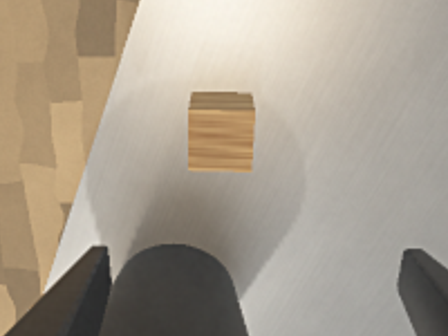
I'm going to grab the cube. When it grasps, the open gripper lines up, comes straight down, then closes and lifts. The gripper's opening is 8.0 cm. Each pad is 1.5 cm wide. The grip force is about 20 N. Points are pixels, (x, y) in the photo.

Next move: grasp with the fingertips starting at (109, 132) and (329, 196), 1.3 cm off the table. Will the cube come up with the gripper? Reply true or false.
true
